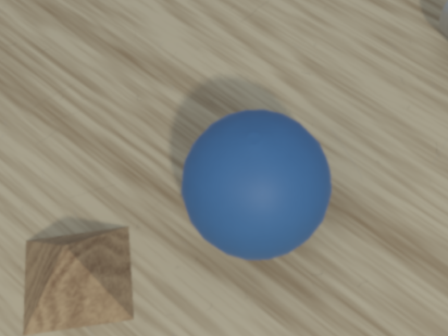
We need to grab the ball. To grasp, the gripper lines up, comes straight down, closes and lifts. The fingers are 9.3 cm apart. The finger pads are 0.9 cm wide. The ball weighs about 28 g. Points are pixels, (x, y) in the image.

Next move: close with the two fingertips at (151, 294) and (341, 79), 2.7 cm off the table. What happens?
It's held firmly, and lifts cleanly.
